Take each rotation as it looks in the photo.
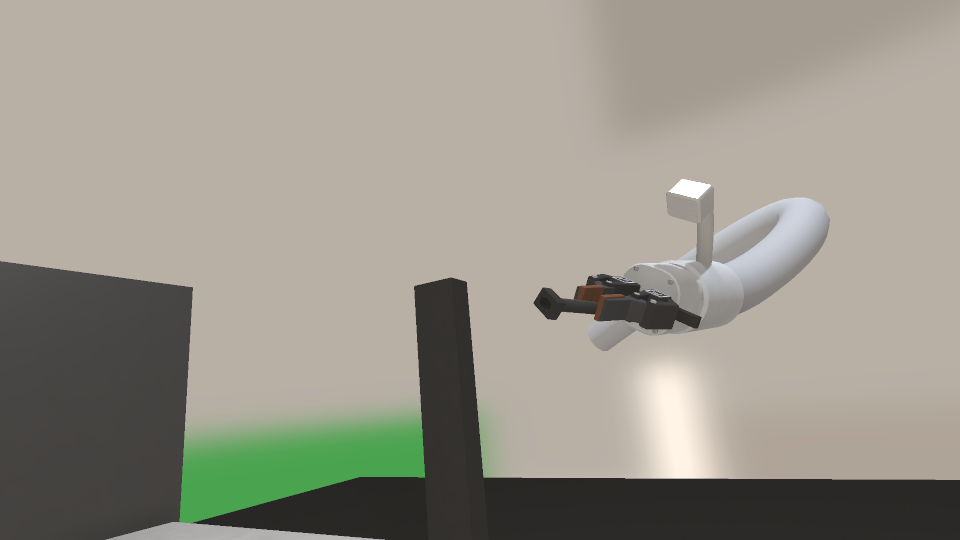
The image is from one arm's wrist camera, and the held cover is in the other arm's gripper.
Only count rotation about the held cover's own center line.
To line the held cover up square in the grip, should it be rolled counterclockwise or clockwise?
counterclockwise

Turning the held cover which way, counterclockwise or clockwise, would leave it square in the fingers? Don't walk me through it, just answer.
counterclockwise
